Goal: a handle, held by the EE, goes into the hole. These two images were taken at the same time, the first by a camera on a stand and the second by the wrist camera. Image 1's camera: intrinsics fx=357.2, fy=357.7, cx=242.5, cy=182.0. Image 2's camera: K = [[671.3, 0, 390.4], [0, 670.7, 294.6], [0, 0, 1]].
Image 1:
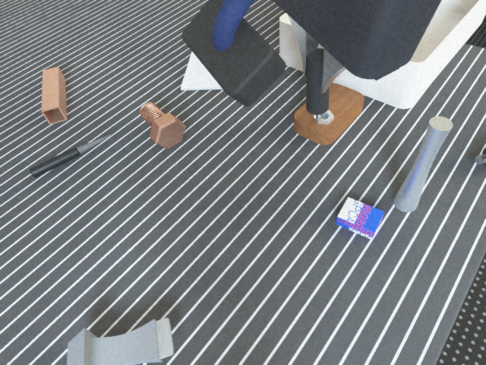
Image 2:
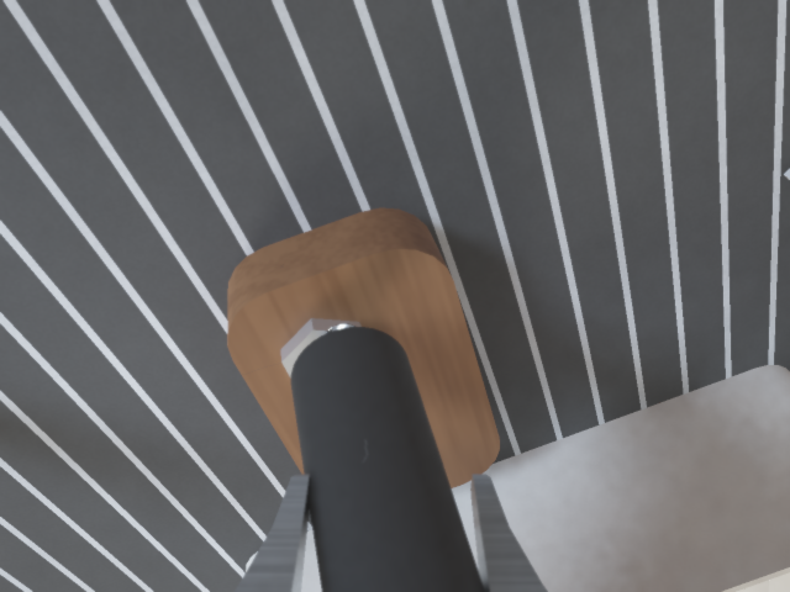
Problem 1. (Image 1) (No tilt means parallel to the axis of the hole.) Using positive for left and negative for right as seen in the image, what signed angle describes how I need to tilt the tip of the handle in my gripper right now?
3°

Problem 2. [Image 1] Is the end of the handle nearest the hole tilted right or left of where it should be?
right

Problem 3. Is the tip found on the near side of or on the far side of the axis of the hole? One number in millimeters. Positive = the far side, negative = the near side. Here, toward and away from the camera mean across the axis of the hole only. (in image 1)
-2.8

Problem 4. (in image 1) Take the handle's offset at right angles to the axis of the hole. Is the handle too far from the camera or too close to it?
Too close to the camera, by 2.8 mm.

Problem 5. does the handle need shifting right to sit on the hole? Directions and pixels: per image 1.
yes

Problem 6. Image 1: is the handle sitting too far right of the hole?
no

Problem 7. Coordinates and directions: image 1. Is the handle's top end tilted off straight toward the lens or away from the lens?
Toward the lens, 3 degrees.

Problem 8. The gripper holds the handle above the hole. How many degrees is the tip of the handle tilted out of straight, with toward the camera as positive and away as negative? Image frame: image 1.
-3°

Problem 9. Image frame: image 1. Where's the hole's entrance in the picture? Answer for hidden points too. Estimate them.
(324, 115)

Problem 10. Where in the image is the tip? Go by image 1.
(317, 116)

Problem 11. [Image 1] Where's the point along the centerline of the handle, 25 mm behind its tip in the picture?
(317, 96)

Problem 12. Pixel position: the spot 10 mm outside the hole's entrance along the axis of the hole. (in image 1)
(325, 107)

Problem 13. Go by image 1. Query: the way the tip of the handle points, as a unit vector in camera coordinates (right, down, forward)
[0.15, 0.60, 0.79]

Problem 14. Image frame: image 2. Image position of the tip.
(342, 339)

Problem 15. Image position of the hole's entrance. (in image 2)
(330, 364)

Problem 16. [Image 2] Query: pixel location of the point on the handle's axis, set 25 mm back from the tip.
(363, 427)

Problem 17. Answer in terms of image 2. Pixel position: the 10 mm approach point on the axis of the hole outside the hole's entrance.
(336, 399)

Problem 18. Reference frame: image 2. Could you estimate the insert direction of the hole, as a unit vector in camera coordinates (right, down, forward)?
[-0.19, -0.57, 0.80]

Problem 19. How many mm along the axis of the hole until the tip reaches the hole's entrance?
0.9 mm

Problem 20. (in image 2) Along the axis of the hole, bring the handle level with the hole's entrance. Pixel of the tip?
(341, 336)

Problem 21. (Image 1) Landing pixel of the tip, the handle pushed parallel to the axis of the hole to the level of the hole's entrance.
(317, 116)

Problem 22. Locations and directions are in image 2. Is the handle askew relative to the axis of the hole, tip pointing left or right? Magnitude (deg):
1° left
